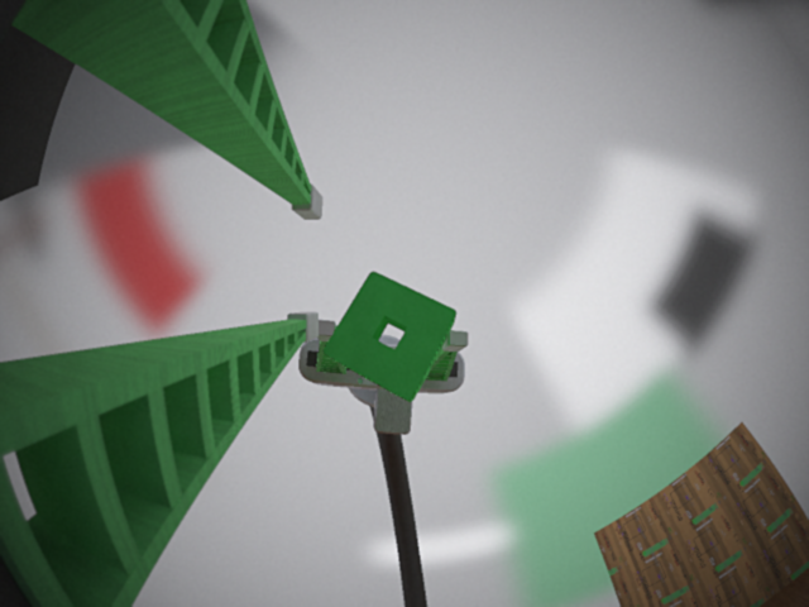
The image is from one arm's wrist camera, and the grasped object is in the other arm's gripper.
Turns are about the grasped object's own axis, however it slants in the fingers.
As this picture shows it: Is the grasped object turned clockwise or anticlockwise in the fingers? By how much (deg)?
clockwise, 25°
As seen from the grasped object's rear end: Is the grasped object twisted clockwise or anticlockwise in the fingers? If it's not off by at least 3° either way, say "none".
anticlockwise
